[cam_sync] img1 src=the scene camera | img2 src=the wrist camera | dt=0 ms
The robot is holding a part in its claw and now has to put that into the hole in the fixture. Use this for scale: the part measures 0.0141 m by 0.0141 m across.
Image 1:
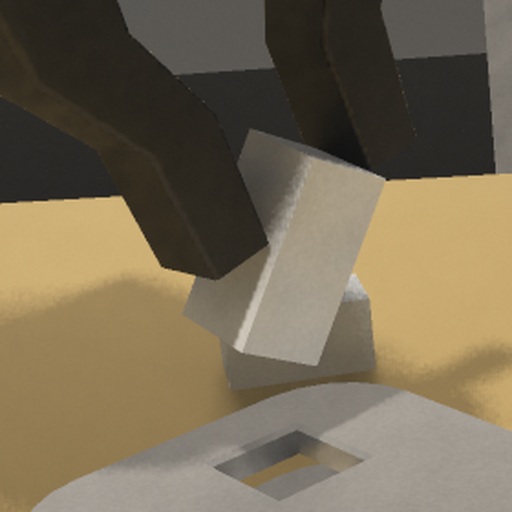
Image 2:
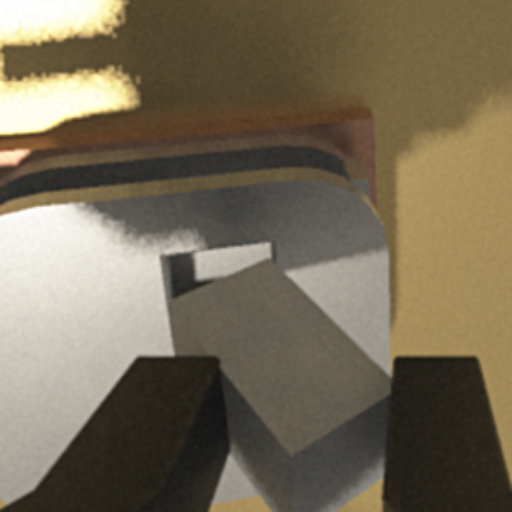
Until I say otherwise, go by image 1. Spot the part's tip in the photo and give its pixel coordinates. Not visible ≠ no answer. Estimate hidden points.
[249, 340]

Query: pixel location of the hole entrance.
[288, 459]

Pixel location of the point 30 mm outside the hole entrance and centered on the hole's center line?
[266, 252]

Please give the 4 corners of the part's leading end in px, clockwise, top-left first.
[181, 314], [255, 328], [316, 366], [241, 352]

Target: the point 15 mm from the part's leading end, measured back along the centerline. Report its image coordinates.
[286, 238]

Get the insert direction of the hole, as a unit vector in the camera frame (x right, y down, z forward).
[0.10, 0.97, 0.22]

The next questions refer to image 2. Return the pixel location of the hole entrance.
[223, 294]

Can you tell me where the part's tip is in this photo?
[223, 319]

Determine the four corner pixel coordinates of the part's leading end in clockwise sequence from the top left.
[167, 301], [269, 257], [272, 335], [177, 383]

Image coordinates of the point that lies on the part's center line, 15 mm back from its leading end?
[285, 391]

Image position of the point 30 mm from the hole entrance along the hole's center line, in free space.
[228, 439]

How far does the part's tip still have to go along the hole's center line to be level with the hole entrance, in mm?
16 mm

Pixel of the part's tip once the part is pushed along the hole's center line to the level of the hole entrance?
[221, 256]

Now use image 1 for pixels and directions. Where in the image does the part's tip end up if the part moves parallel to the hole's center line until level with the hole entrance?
[260, 444]

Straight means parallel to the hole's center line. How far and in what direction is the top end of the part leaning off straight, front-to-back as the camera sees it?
10° away from the camera

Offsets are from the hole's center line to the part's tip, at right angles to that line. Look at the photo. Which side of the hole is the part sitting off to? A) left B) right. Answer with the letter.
A

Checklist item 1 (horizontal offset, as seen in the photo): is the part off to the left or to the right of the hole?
Left

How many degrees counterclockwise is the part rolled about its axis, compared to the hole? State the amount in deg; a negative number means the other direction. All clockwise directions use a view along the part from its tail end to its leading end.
0

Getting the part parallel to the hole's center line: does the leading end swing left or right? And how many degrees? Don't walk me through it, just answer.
26° right

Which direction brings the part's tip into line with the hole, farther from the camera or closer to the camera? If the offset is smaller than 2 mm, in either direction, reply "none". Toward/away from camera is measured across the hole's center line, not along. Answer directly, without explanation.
closer

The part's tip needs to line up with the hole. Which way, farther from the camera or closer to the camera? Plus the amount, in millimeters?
6 mm closer

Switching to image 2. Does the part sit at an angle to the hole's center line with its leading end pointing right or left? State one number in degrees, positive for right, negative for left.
-27

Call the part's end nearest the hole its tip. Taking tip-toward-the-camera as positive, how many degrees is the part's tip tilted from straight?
7 degrees

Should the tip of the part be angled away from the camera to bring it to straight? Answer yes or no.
yes

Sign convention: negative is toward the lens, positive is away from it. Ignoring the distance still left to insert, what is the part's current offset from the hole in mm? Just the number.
-7

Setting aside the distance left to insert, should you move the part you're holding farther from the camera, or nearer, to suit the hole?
Farther
